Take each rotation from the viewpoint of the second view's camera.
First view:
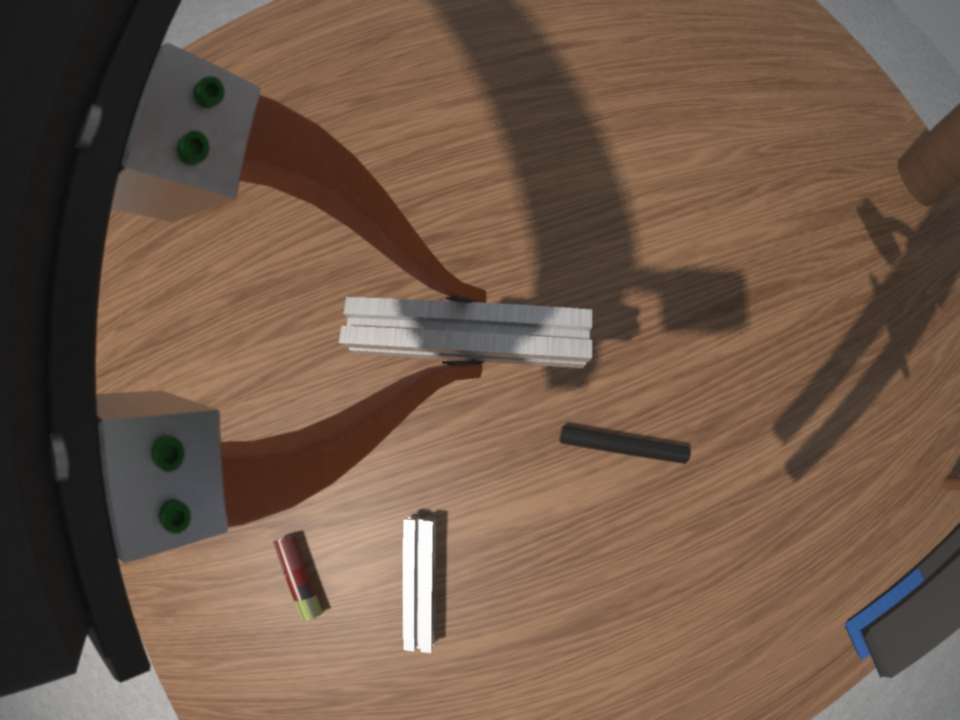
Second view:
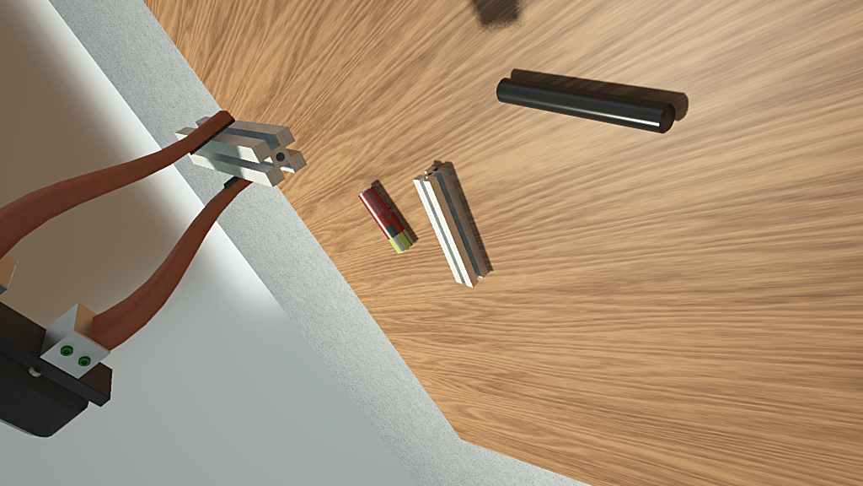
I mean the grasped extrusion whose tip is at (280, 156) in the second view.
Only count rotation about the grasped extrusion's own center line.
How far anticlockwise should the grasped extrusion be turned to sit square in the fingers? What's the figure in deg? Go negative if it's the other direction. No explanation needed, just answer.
14.0

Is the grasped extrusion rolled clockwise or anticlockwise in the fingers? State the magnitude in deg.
Clockwise, 14.0 degrees
